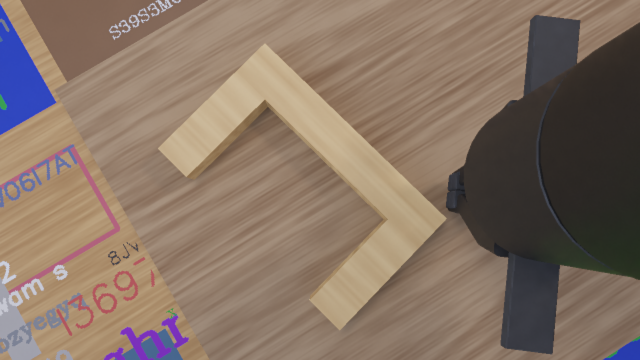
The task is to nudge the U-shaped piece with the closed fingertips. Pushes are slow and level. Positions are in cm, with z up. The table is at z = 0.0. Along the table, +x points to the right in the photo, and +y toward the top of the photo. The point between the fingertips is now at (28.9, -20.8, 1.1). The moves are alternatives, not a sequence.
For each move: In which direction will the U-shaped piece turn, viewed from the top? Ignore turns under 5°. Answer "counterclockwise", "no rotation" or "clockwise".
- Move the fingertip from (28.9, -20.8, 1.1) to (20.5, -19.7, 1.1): clockwise
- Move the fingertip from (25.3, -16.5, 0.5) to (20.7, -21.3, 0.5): clockwise
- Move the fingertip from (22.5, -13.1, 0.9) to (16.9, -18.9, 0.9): counterclockwise
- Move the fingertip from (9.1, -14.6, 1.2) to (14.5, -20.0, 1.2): counterclockwise
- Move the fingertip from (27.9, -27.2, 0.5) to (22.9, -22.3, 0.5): no rotation
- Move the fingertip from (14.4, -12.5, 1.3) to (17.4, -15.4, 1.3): no rotation
